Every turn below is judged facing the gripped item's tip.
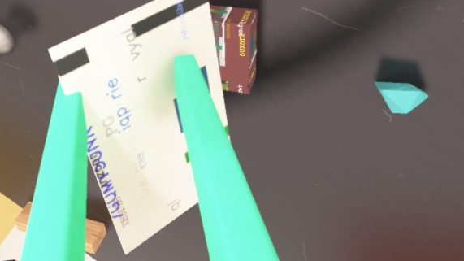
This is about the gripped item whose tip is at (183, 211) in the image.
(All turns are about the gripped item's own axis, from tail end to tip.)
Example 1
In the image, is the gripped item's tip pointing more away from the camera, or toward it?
away
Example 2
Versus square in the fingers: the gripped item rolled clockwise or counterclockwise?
clockwise
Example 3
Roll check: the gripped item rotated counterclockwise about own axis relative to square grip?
no
